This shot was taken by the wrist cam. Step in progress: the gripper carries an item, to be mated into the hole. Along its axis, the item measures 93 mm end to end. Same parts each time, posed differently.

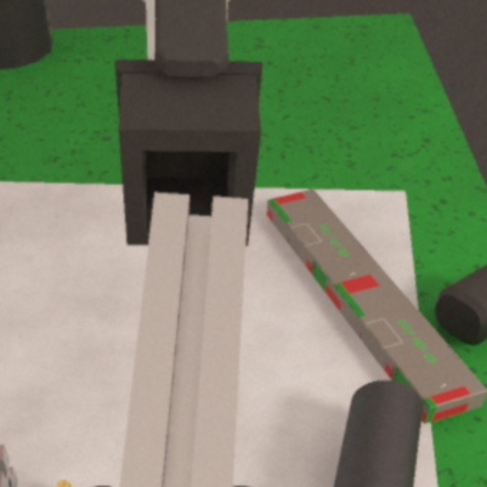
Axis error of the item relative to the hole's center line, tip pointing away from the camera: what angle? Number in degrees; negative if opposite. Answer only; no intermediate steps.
-6.0
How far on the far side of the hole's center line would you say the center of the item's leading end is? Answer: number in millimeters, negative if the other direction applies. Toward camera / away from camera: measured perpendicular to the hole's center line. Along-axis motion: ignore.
-0.3
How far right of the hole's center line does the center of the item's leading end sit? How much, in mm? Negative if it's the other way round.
2.4
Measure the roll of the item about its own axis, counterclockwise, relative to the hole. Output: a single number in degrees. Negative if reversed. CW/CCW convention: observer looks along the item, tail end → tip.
0.0
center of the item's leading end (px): (200, 230)

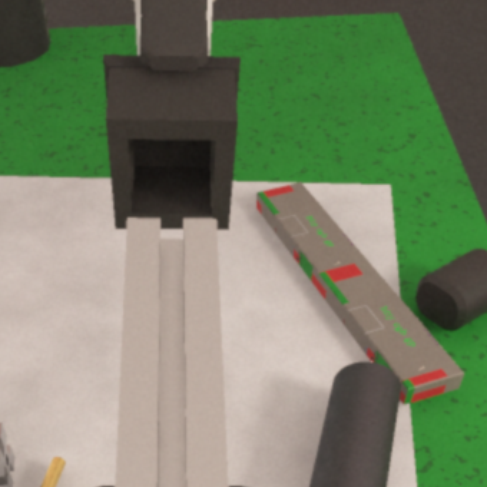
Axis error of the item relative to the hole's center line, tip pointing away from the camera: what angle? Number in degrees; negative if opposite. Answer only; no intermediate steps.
0.0
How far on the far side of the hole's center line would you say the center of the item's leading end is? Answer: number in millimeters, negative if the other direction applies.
0.0
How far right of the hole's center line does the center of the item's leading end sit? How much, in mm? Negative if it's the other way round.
0.0
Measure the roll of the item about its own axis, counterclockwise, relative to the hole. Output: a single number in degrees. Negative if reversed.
0.0
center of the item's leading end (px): (172, 253)
